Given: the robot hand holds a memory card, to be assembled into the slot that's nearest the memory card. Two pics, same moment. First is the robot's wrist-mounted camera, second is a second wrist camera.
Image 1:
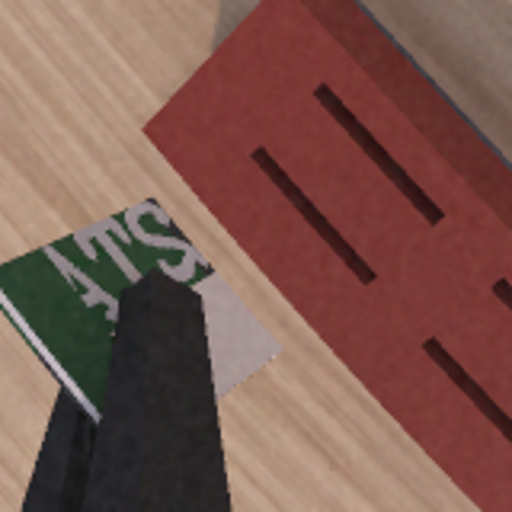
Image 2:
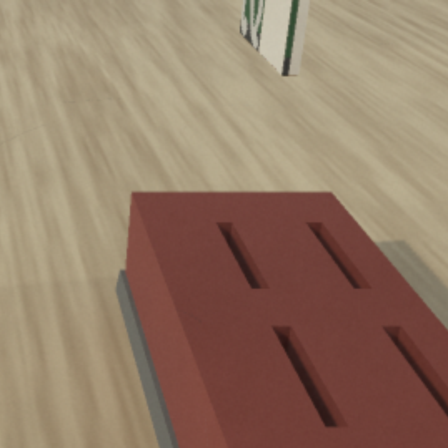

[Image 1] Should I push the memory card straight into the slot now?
Yes. It's lined up and straight, so slide it straight in.
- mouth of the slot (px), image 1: [312, 215]
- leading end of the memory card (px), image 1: [212, 277]
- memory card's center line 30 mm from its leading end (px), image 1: [66, 362]
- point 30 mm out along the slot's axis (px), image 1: [204, 281]
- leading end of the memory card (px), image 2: [266, 53]
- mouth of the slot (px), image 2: [241, 253]
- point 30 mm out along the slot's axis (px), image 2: [269, 37]
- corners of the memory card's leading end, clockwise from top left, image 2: [239, 34], [254, 34], [298, 76], [281, 76]
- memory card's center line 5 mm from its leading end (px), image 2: [272, 13]
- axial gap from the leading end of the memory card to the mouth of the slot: 28 mm
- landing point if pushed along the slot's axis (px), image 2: [240, 253]
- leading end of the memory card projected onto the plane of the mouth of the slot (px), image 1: [312, 216]
